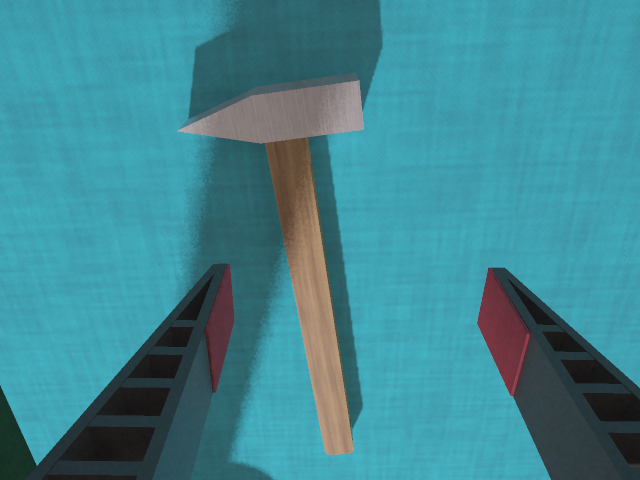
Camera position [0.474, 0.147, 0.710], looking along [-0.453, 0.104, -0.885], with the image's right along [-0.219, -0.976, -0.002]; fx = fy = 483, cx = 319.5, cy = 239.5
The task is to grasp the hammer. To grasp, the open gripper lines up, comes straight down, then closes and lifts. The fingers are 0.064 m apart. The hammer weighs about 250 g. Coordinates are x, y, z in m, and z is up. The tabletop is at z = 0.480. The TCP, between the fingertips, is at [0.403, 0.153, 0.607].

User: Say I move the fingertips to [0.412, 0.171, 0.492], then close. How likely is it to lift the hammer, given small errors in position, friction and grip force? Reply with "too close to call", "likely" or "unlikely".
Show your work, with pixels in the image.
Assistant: Open fingertips: [230, 143] and [369, 145]
Their height above the table: 0.012 m
Way in: a finger hits the hammer at [226, 138].
Answer: unlikely

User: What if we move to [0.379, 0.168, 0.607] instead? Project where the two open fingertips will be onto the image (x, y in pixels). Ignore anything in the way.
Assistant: [207, 374] and [433, 377]

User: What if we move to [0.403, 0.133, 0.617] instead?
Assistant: [309, 301] and [584, 305]

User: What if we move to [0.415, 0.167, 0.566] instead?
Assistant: [201, 199] and [400, 202]

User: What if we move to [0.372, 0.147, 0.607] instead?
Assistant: [286, 379] and [510, 382]
